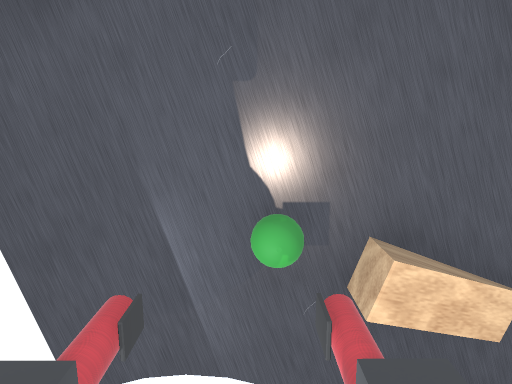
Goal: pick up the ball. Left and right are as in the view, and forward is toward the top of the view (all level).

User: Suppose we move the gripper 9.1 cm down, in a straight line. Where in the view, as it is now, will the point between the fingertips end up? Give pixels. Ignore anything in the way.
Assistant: (239, 236)

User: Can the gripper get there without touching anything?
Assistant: No

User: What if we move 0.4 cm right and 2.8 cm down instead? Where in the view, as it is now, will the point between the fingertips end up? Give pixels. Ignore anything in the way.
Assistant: (242, 278)

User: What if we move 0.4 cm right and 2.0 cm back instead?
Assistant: (239, 356)

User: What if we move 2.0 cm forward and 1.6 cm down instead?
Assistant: (231, 247)

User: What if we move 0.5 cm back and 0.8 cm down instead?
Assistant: (231, 311)
